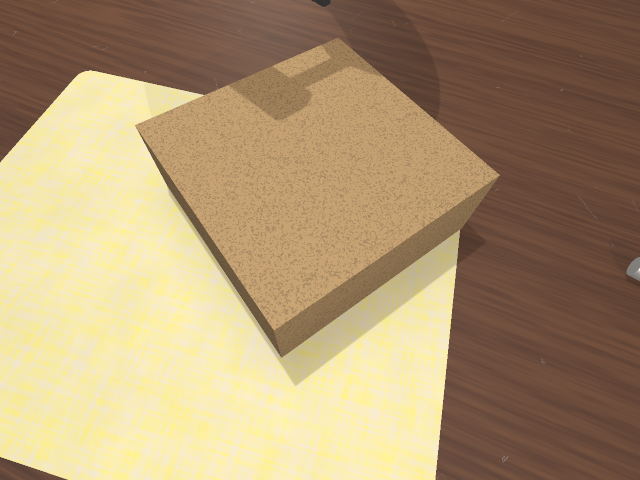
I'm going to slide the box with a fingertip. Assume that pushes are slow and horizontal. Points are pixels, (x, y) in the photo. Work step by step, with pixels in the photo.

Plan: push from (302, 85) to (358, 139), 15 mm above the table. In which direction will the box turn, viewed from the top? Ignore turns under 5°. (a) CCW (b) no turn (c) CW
Center of mass: (312, 181)
Looking along the push, its line passes 74 mm left of the center of mass.
Pushing on the left turns it clockwise.
Answer: c
